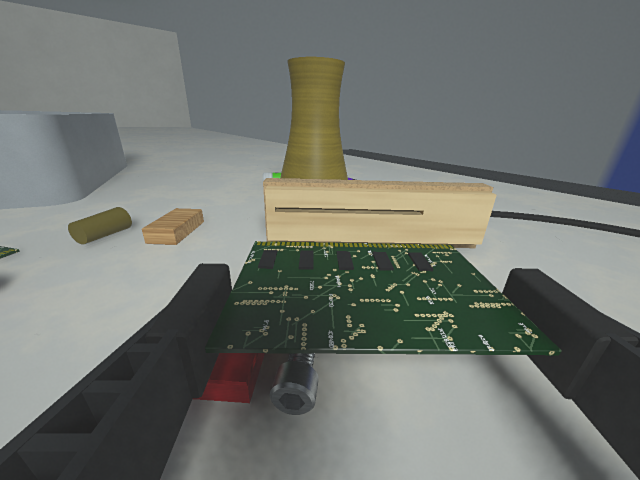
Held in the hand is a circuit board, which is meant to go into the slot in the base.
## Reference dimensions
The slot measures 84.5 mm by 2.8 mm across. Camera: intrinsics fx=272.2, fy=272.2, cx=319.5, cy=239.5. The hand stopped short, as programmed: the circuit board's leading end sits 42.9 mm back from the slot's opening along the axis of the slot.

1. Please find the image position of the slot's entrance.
(349, 211)

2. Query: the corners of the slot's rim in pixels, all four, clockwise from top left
(276, 207), (422, 210), (421, 215), (276, 212)

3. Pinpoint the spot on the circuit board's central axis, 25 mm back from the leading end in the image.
(363, 276)

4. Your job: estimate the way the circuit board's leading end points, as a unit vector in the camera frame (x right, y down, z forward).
[-0.02, -0.42, 0.91]

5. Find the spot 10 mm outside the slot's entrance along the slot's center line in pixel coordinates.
(351, 217)

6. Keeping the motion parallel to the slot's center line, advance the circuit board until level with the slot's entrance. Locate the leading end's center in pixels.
(344, 211)

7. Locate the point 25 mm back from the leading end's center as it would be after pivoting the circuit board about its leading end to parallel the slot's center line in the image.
(363, 276)
